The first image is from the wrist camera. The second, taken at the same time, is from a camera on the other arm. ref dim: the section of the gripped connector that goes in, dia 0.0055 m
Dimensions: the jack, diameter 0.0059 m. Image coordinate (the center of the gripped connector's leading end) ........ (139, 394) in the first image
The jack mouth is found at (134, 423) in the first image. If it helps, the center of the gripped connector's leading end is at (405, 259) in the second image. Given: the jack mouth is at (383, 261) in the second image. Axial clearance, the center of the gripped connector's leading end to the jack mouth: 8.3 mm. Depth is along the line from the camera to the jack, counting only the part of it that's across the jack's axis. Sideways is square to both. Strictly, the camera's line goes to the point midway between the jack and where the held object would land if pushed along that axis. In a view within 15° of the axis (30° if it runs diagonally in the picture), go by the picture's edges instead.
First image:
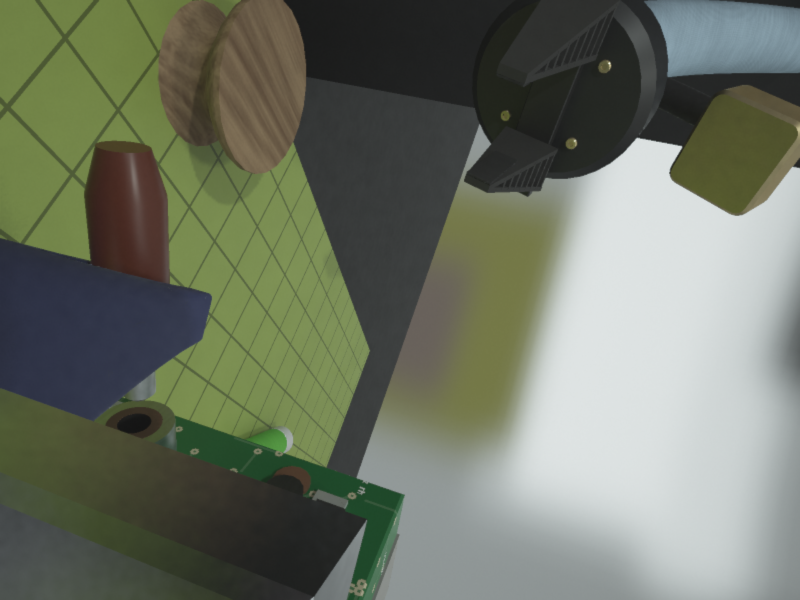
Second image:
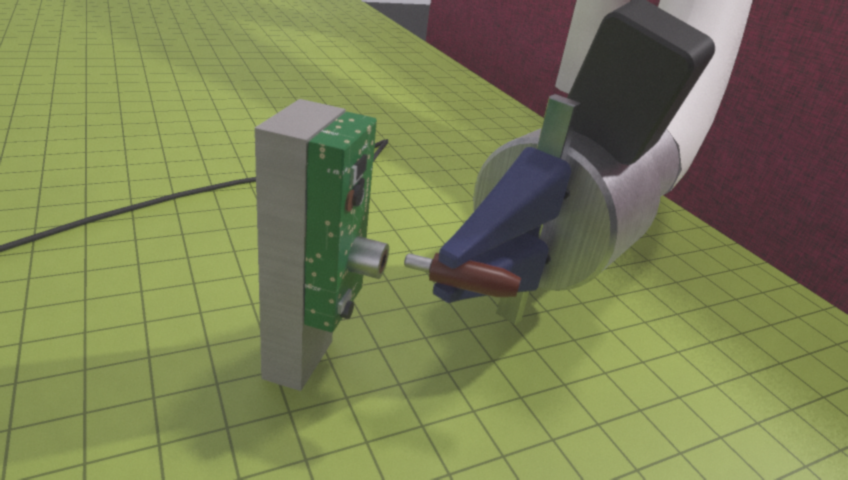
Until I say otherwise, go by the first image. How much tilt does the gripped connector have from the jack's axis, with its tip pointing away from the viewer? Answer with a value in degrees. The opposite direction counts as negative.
1
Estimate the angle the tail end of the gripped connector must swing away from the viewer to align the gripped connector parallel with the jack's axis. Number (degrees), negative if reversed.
1
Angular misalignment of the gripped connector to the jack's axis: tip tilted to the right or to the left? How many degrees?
1° left
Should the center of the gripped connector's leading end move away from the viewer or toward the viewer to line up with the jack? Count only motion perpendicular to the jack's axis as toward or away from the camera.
away
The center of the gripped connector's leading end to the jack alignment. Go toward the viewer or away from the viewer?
away
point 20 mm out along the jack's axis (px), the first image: (126, 331)
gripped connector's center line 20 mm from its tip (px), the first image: (133, 295)
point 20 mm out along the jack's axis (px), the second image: (433, 274)
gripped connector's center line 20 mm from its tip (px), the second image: (455, 272)
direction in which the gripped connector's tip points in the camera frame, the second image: [-0.96, -0.23, 0.17]
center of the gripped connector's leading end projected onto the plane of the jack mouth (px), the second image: (384, 254)
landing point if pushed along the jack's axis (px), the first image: (142, 430)
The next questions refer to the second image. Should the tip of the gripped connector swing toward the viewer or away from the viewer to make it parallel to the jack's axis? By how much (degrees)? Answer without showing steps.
0°
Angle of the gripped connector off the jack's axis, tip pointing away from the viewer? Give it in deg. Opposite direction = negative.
0
